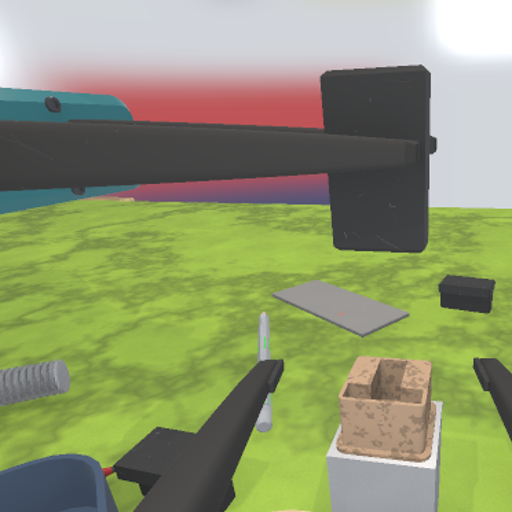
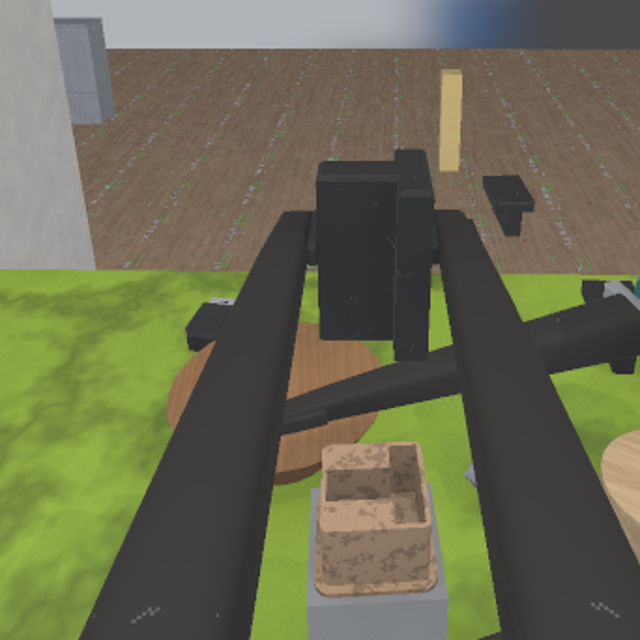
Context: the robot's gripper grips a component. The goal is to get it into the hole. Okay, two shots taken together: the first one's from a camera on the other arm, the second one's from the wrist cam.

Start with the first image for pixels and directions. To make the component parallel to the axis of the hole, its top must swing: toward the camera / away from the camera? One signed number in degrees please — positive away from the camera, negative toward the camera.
1

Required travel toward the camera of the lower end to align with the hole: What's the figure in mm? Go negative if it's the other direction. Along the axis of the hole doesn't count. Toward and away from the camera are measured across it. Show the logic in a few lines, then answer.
The first image: lower end at (388, 240), hole at (387, 378)
The second image: lower end at (372, 331), hole at (373, 483)
Let g be the gap along the axis, d the offset away from the first image's camera, and s the offset to the right in the first image
s ≈ 1.0 mm
In the first image it looks 37.6 mm out along the axis: 0.84 g + 0.54 d = 37.6
In the second image it looks -0.1 mm across the axis (right is positive): -0.97 d - 0.23 s = -0.1
Solving: g = 44.8 mm, d = -0.1 mm
Answer: -0.1

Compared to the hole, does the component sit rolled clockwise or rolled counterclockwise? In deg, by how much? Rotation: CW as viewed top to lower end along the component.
Clockwise, 3°
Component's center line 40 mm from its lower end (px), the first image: (383, 75)
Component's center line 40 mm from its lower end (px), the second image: (373, 170)
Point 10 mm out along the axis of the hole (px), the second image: (373, 452)
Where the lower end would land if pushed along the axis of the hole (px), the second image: (373, 480)
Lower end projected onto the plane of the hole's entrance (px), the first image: (391, 378)

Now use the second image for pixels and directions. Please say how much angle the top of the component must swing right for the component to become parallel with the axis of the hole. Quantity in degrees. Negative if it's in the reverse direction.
-1
